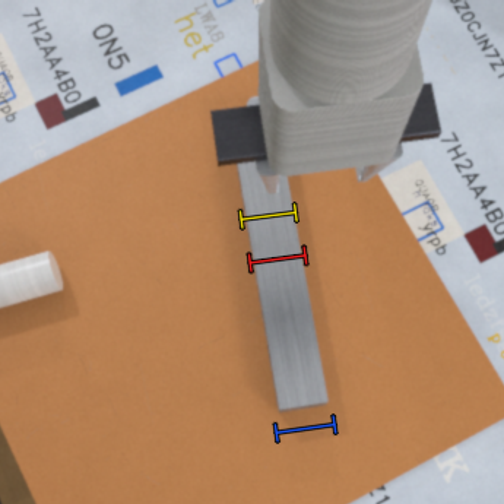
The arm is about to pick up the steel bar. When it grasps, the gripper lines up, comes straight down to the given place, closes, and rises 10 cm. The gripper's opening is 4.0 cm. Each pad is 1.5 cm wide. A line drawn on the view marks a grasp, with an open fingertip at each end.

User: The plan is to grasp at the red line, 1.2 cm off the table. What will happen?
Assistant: It's held firmly, and lifts cleanly.
